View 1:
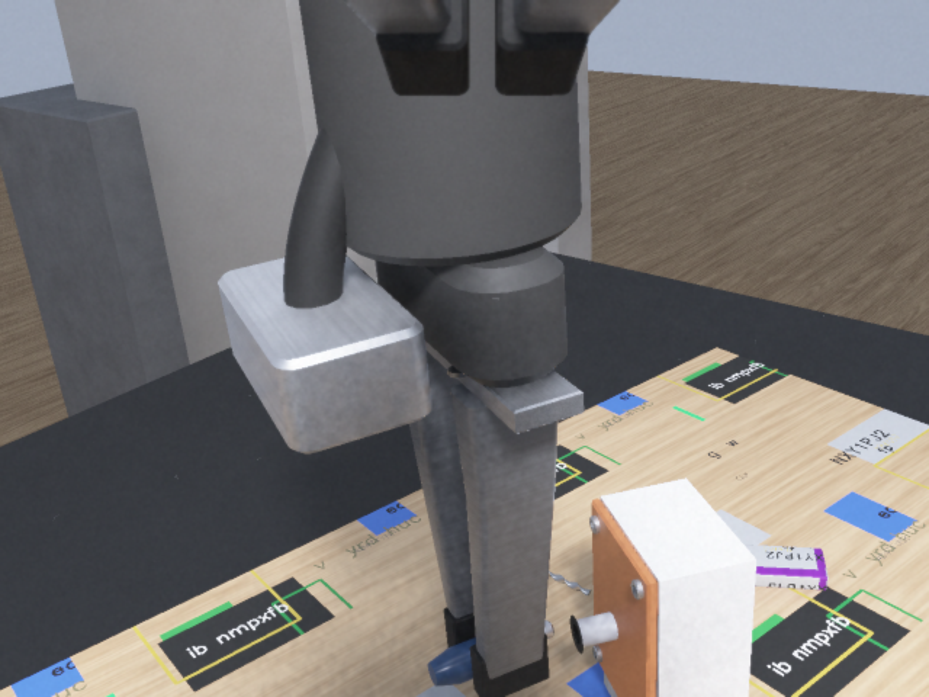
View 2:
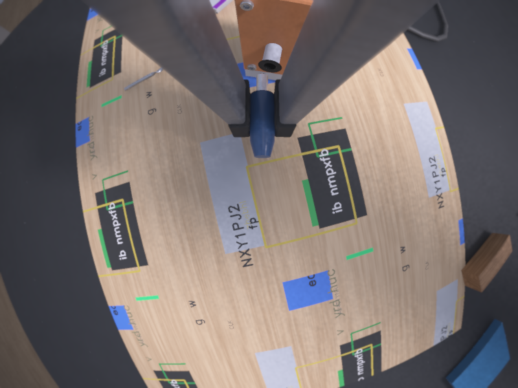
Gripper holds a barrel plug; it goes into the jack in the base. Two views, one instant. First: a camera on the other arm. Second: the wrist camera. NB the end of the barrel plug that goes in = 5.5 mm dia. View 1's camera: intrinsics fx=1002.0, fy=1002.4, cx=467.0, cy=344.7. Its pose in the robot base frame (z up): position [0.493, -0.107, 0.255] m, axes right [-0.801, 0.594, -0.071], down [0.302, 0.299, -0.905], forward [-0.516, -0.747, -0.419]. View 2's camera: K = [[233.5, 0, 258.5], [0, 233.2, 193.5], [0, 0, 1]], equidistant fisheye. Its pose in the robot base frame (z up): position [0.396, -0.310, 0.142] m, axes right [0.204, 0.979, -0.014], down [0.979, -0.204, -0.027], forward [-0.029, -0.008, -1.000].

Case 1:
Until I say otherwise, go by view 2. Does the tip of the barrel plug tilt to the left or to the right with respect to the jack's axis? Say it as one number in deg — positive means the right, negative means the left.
-10

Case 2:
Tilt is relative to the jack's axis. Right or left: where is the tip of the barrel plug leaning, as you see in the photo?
left

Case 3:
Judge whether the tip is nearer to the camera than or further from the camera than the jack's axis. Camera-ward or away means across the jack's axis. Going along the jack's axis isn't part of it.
Nearer

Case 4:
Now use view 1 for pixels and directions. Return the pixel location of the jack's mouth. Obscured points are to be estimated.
[576, 634]

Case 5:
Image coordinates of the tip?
[551, 627]

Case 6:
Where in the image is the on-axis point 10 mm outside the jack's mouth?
[546, 641]

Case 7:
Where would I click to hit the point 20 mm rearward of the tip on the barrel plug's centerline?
[493, 650]

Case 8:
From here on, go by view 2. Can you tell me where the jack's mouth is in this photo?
[269, 66]

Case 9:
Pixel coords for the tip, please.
[262, 74]

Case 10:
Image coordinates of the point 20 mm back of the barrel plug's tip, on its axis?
[262, 112]

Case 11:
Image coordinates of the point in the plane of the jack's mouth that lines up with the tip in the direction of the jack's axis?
[264, 62]

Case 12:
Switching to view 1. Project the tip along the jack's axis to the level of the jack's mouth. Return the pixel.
[573, 622]

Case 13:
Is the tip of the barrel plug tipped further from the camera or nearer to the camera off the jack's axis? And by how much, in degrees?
Further, 7 deg
